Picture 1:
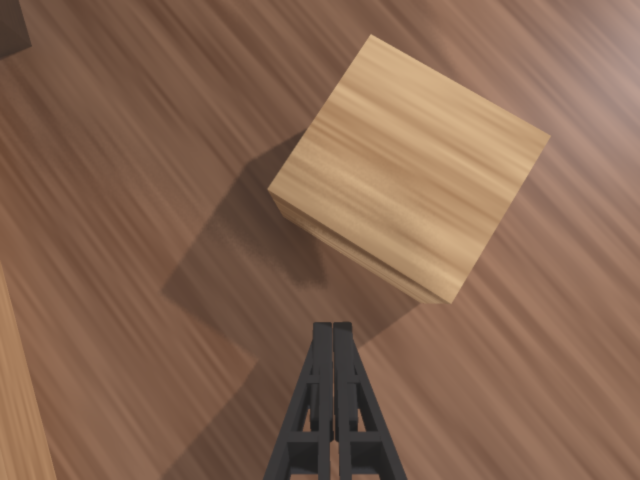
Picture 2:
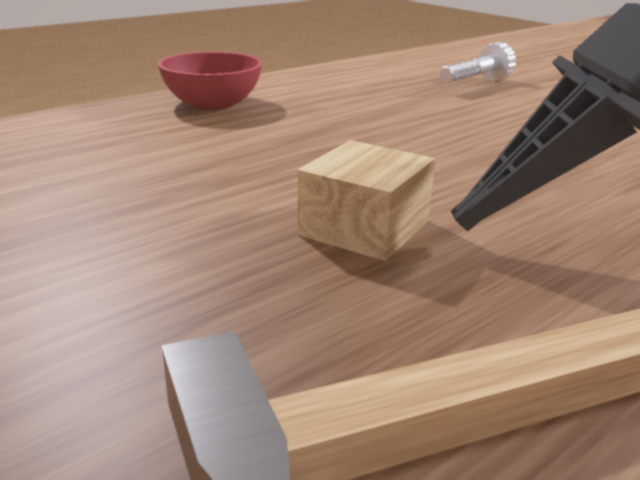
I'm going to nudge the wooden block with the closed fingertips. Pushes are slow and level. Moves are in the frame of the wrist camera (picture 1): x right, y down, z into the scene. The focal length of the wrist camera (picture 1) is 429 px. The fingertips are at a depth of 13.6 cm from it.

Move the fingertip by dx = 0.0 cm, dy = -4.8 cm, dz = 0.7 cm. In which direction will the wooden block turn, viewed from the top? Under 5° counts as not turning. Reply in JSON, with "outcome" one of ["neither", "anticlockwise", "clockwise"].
{"outcome": "clockwise"}

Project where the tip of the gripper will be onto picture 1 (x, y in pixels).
(330, 184)

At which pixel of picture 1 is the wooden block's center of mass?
(398, 181)
